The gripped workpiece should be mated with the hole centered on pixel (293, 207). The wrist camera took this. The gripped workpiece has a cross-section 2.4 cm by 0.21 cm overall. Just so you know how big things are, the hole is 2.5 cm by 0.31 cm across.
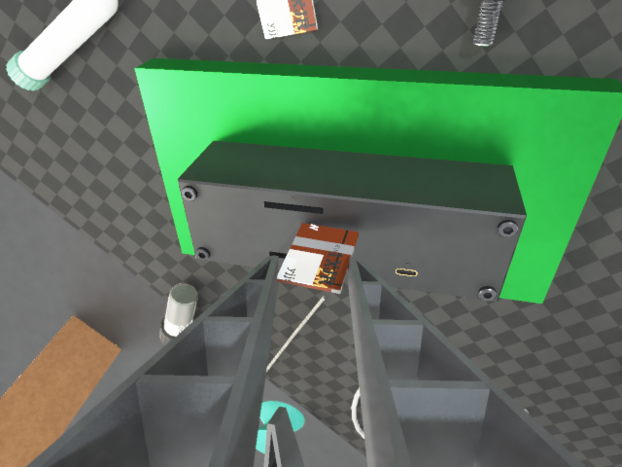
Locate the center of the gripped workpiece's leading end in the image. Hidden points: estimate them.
(330, 228)

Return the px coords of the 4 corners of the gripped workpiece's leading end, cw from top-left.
(302, 222), (358, 231), (358, 235), (302, 226)

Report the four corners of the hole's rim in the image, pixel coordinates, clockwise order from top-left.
(263, 201), (322, 207), (322, 214), (264, 207)

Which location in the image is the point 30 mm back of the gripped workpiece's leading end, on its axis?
(309, 281)

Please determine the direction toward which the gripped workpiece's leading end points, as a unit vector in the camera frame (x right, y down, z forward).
[0.29, -0.65, 0.71]

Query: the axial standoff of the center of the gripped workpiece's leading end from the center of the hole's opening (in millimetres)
1.9 mm

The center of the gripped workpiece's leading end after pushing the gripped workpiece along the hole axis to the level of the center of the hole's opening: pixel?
(330, 226)

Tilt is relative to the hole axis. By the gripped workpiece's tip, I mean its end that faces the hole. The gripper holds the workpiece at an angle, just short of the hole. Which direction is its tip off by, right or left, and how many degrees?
Right, 2 degrees

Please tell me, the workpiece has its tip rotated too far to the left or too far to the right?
Too far to the right.

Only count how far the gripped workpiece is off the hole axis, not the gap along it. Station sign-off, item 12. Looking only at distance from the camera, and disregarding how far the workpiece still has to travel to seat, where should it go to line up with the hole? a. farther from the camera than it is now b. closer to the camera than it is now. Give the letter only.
b

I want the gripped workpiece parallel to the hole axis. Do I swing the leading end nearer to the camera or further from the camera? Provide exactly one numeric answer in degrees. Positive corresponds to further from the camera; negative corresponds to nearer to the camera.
6

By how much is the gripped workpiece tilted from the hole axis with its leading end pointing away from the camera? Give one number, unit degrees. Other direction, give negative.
-6
